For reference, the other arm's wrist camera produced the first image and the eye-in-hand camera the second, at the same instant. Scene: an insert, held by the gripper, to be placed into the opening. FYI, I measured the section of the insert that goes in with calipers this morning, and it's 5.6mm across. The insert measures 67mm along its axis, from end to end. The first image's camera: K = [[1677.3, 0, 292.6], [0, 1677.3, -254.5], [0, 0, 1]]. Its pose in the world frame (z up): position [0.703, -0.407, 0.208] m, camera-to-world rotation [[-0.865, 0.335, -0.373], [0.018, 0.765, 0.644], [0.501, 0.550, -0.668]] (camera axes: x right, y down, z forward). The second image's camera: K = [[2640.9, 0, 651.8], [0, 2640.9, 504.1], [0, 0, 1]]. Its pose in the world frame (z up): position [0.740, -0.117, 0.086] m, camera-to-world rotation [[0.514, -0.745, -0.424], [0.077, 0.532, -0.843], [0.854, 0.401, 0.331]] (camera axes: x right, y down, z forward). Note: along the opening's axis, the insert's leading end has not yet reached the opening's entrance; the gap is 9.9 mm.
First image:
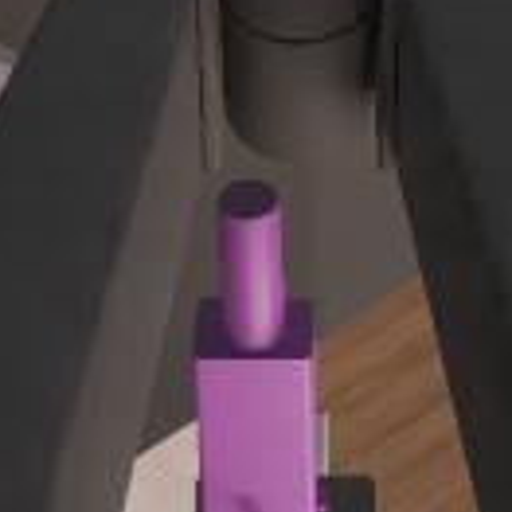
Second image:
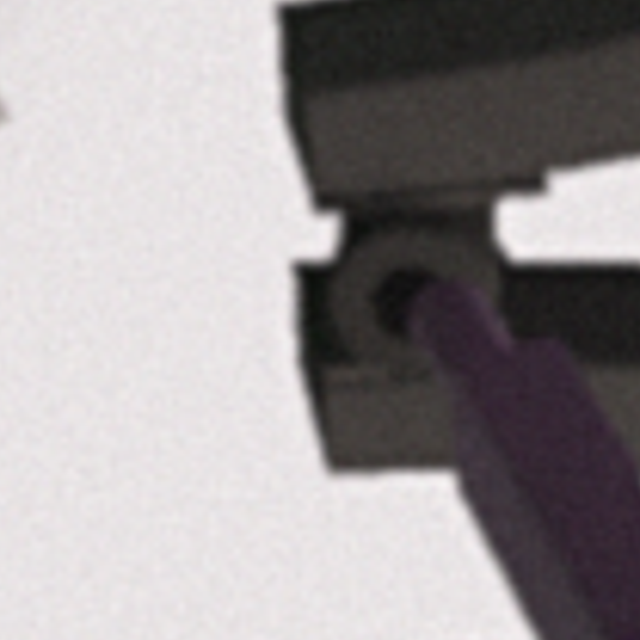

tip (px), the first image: [248, 198]
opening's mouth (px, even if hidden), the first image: [297, 103]
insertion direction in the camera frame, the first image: [0.00, -0.74, -0.67]
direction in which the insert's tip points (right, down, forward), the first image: [-0.02, -0.90, -0.43]
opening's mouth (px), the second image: [411, 304]
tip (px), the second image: [446, 313]
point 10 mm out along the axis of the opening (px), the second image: [407, 368]
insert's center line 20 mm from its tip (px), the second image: [529, 454]
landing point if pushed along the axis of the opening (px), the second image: [449, 251]
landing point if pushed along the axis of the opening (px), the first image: [246, 132]
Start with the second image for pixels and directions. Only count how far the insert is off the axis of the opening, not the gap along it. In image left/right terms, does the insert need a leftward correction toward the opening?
Yes
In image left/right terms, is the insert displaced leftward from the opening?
No
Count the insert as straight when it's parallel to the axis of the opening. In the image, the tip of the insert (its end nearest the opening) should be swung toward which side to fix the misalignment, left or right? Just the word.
right
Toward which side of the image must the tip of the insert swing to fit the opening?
Right
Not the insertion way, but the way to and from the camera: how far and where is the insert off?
4.6 mm too close to the camera
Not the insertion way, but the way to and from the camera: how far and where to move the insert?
4.6 mm farther from the camera
